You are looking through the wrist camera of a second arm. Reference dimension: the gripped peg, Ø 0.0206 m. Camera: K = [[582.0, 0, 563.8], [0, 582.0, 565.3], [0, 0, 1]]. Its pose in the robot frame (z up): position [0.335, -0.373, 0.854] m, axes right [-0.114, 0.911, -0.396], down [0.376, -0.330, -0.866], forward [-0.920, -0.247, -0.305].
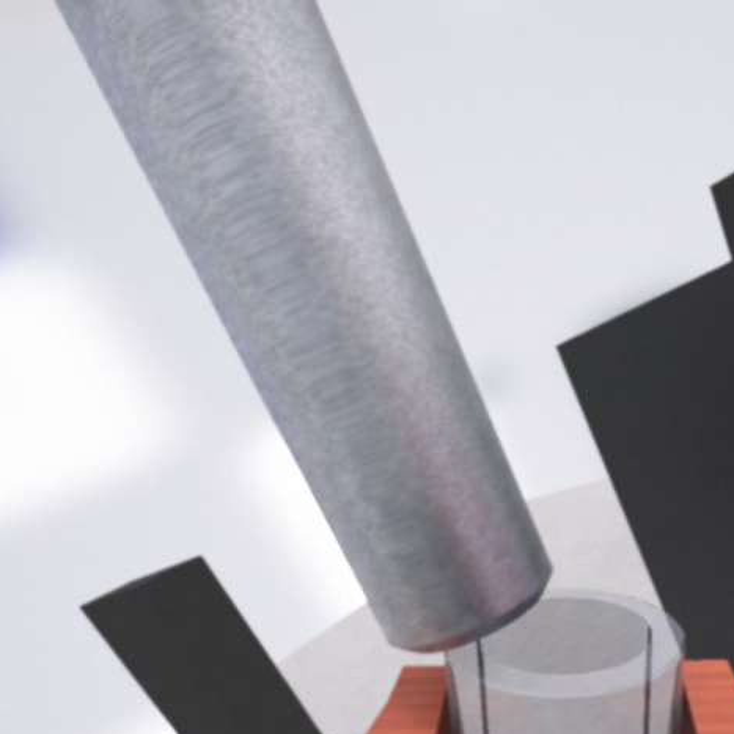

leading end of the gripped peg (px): (478,615)
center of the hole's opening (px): (564,630)
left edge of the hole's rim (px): (476,635)
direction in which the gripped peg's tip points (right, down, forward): [0.37, 0.89, 0.26]
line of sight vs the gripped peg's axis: 74°
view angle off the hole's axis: 64°
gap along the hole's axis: 3.2 mm
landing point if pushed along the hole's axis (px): (479,640)
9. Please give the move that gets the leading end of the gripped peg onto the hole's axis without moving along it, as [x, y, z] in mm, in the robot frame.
[-3.5, 8.9, -3.8]
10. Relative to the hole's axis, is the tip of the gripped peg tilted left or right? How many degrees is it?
right, 20°
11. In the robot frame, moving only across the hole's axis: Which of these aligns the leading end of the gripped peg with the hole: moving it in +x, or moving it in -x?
-x
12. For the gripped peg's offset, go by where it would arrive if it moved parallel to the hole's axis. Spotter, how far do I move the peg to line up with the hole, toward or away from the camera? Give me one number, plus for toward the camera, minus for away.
-1.5 mm
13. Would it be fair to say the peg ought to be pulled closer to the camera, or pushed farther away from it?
pushed
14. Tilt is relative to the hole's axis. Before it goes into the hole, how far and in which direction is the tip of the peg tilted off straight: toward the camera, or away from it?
5° toward the camera
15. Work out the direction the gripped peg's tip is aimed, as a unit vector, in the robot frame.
[0.06, -0.02, -1.00]
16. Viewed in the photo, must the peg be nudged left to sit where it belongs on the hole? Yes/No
No
